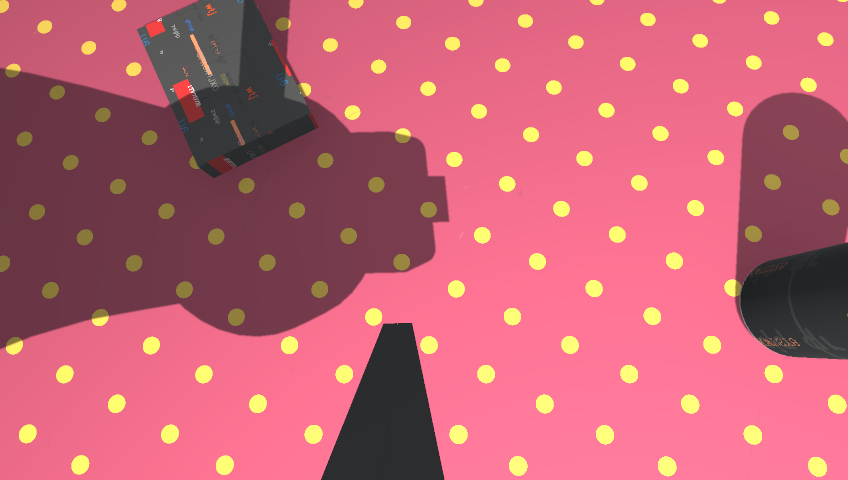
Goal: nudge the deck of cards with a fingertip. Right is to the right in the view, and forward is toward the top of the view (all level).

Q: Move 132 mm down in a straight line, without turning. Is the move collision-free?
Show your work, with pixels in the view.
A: Path of the gripper's tip: (399, 345) to (414, 342)
Height above the table: 121 mm to -11 mm
After 118 mm, a finger hits the table at (420, 353).
Answer: No.
